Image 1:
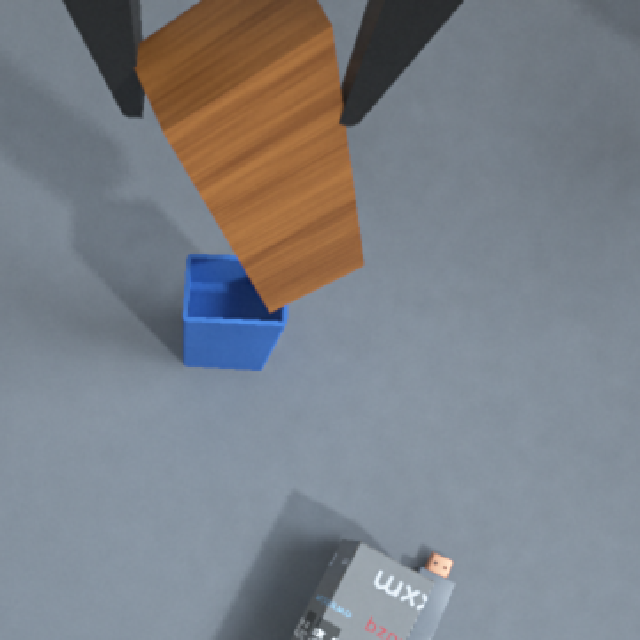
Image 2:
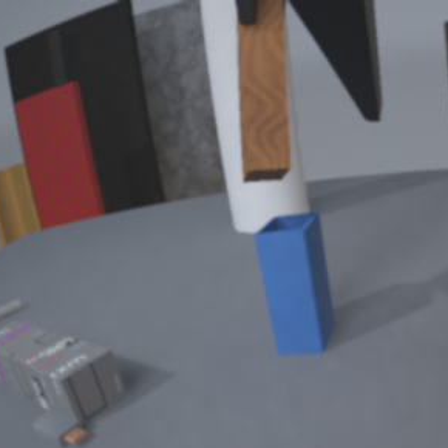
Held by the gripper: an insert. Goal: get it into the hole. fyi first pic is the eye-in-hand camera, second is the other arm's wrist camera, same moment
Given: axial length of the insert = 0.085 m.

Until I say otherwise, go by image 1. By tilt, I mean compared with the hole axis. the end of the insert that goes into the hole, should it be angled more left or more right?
left

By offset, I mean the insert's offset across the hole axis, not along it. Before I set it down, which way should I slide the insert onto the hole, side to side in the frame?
Left

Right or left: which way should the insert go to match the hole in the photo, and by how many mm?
Left, 16.1 mm

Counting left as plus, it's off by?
-16.1 mm

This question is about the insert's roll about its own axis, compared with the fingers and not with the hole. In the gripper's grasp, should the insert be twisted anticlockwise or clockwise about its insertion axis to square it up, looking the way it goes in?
Clockwise

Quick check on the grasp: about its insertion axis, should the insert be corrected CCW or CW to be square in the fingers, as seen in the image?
CW

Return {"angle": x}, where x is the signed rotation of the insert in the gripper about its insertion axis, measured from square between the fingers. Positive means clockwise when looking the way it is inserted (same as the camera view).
{"angle": -27}

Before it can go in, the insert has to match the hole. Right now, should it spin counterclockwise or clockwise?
clockwise
